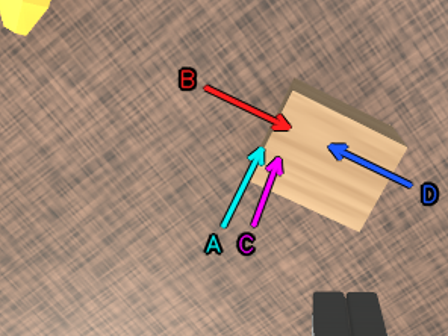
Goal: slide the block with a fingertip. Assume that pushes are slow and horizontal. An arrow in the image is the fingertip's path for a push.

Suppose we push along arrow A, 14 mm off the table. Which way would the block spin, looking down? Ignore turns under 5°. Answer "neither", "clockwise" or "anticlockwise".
clockwise
